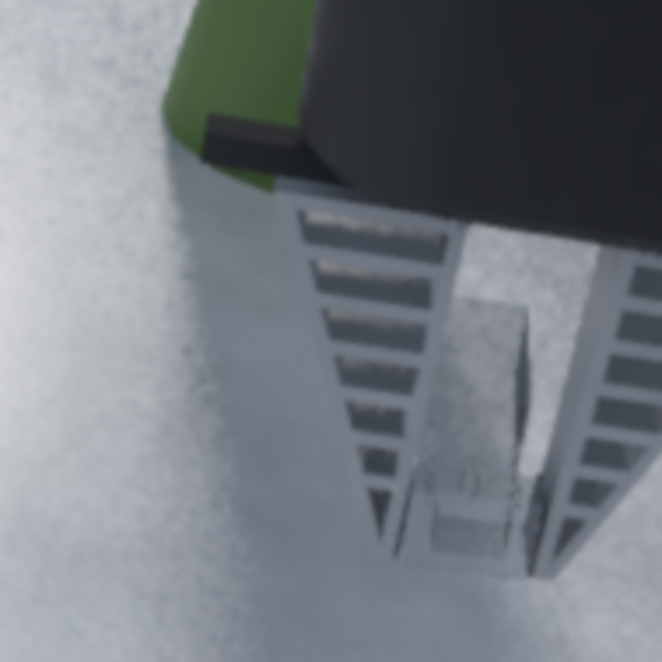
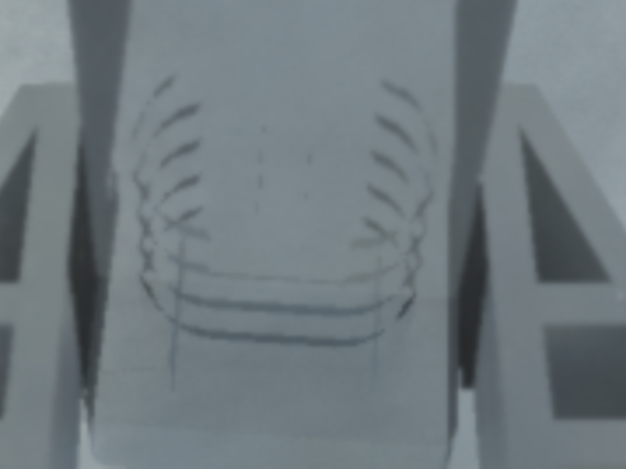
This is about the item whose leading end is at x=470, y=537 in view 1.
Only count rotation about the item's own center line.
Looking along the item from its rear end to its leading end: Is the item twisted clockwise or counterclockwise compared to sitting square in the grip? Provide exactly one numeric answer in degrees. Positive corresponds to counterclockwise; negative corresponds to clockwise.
-3
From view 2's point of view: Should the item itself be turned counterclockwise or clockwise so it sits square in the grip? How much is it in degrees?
Counterclockwise, 3 deg
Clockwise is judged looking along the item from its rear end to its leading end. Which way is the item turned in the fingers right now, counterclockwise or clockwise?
Clockwise
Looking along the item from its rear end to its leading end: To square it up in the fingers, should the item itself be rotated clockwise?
No
